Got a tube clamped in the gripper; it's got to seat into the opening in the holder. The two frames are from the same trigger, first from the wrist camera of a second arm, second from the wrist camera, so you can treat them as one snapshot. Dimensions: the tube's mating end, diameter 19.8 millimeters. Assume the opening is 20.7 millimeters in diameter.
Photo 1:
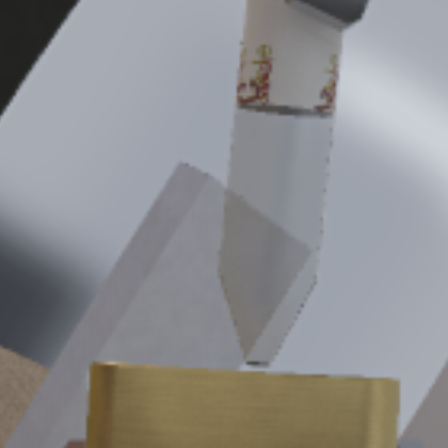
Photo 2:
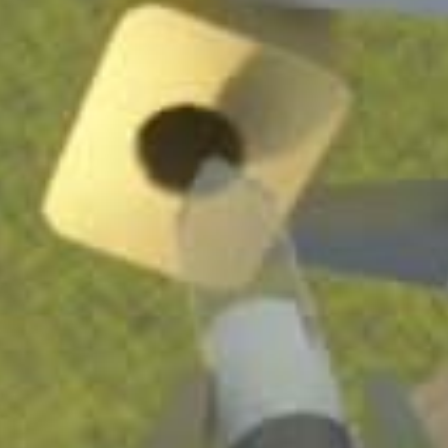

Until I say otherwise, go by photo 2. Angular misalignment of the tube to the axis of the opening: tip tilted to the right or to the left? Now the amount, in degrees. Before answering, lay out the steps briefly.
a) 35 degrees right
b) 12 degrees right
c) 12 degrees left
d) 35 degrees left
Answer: Tip at (213, 168)
50 mm back along its center line: (258, 340)
If it were straight, that would be at (194, 341)
The difference has a component of 63.9 px to the right
At about 6.02 px/mm, that's 63.9 / 6.02 = 10.6 mm
Its back end leans asin(10.6 / 50) = 12° that way, so its tip points to the left
=> c

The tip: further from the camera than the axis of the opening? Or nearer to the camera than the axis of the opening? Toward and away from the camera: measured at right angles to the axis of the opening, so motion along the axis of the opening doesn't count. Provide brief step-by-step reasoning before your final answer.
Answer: Photo 2: tip at (213, 168), opening at (189, 152)
Photo 1: tip at (257, 364), opening at (261, 373)
Let g be the gap along the axis, d the offset away from photo 2's camera, and s the offset to the right in photo 2
s ≈ 5.2 mm
In photo 2 it looks 2.2 mm out along the axis: 0.57 g + 0.82 d - 0.02 s = 2.2
In photo 1 it looks 1.9 mm out along the axis: 1.0 g + 0.02 s = 1.9
Solving: g = 1.8 mm, d = 1.6 mm
=> Further

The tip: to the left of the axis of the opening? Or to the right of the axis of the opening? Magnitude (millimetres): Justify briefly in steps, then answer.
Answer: Tip at (213, 168), opening at (189, 152)
Gap along the axis ≈ 1.8 mm
Pushed straight in, it lands at (214, 163)
Its miss has a component of 26.0 px to the right
Scale that way ≈ 5.03 px/mm
Offset = 26.0 / 5.03 = 5.2 mm
=> 5.2 mm right

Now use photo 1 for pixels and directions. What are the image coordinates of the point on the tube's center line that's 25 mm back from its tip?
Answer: (271, 240)

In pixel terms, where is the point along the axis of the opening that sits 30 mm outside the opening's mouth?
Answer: (269, 230)

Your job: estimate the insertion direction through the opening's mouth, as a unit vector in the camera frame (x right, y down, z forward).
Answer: [-0.06, 0.99, -0.14]

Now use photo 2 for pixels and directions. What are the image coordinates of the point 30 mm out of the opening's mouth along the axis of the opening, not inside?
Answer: (175, 247)

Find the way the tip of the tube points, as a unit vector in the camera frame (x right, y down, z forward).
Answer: [-0.20, -0.56, 0.81]

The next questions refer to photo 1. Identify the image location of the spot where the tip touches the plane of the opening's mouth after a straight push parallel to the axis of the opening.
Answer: (257, 373)

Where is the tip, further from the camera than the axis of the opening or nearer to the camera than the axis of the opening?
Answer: Nearer

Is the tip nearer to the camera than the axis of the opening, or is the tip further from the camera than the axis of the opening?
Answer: Nearer

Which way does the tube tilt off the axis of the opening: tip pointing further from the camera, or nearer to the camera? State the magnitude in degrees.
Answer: 12 degrees further

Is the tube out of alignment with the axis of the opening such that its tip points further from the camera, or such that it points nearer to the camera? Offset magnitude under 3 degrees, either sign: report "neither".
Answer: Further
